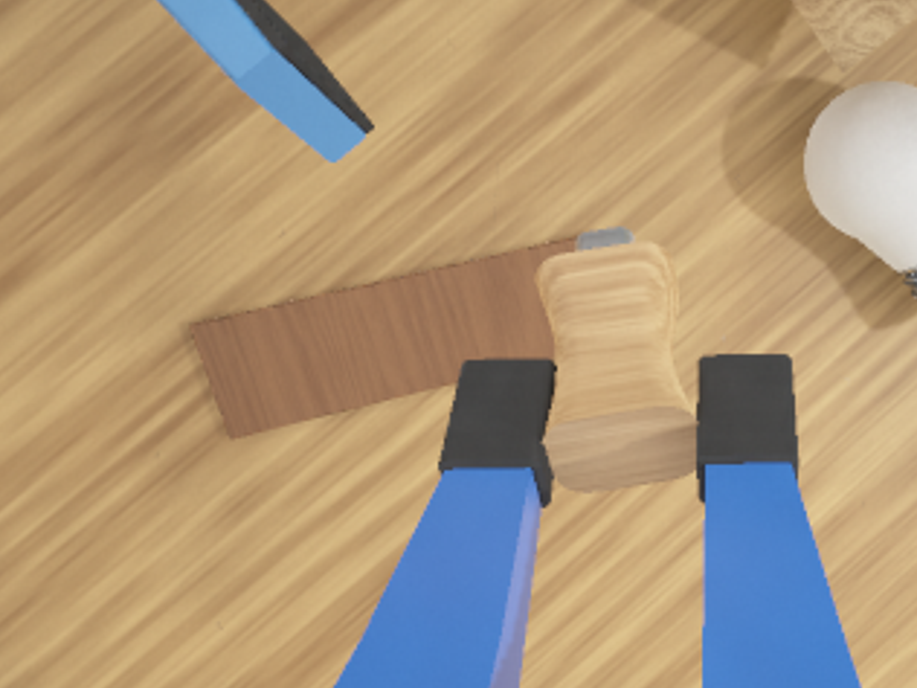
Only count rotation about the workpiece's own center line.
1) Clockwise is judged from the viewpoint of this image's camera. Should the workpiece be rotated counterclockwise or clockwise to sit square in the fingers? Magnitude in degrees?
Clockwise, 4°
